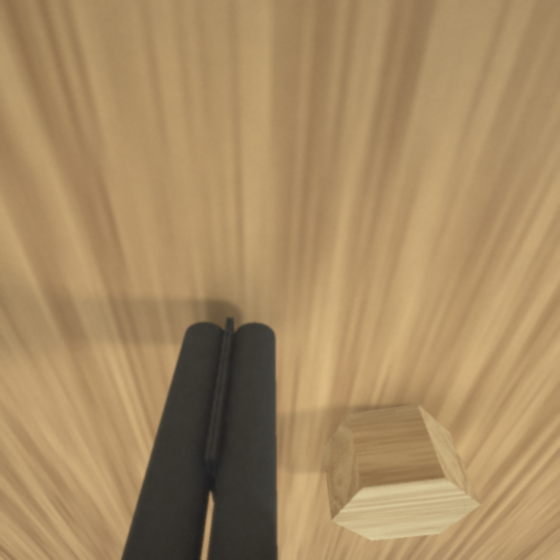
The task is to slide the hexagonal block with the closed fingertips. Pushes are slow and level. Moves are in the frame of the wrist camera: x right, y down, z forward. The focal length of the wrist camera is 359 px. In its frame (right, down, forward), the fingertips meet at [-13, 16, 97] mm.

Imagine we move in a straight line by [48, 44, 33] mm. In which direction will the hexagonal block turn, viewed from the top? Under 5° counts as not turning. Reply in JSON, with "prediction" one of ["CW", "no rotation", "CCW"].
{"prediction": "no rotation"}
